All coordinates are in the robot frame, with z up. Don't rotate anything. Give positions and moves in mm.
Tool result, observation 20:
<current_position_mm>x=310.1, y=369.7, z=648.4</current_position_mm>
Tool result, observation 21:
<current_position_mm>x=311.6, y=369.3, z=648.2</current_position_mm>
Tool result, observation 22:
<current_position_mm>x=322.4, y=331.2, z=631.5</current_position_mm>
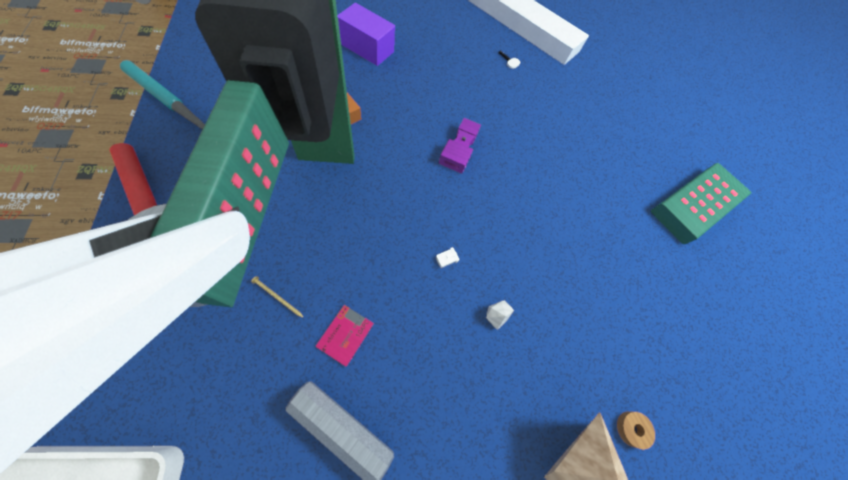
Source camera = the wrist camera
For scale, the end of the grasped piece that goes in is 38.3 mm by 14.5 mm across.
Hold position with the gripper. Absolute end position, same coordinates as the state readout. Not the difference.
x=322.4, y=331.2, z=631.5
